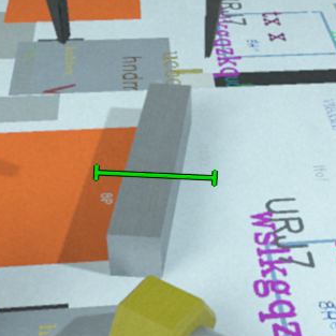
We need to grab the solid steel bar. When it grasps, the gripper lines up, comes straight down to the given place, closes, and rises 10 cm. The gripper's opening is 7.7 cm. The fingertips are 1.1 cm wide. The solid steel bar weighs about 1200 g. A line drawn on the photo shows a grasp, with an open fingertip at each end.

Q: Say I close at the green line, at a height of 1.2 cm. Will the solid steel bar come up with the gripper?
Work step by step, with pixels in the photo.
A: Open fingertips: [96, 172] and [214, 178]
Way in: clear.
The fingers overlap it by 2.0 cm from their tips.
Width at the pads: 2.9 cm
Once gripped, the pads press on it head-on.
Weight: about 1200 g
Center of mass: [155, 170], 0.1 cm horizontally from the middle of where it's gripped
The pads can hold that.
Answer: Yes.
